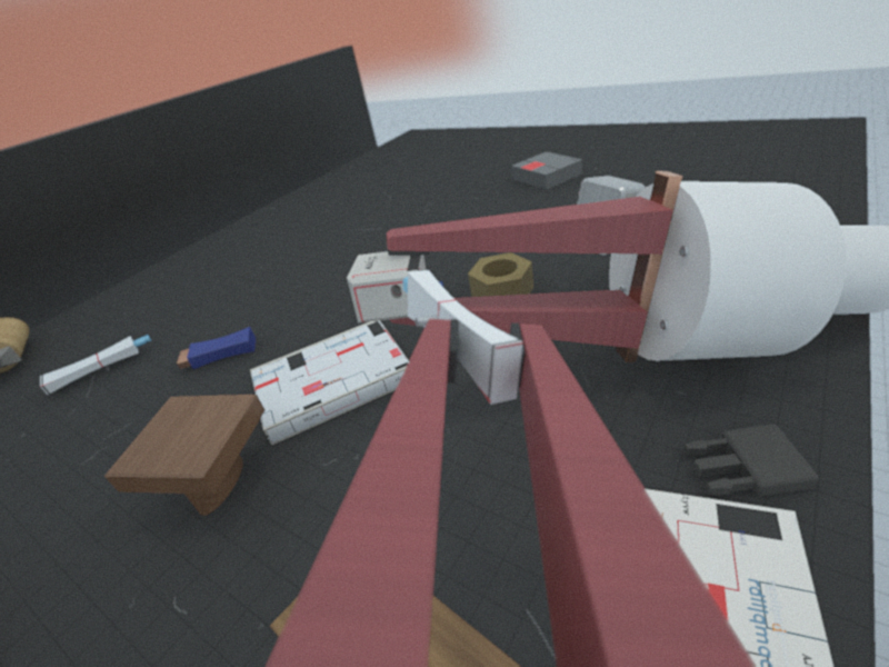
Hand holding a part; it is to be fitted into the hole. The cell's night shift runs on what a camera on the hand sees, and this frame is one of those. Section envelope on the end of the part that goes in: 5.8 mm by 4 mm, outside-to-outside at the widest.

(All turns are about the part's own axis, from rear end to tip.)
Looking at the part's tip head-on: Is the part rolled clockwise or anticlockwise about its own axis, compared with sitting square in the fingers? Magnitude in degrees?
Clockwise, 1°
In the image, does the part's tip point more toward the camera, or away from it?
Away
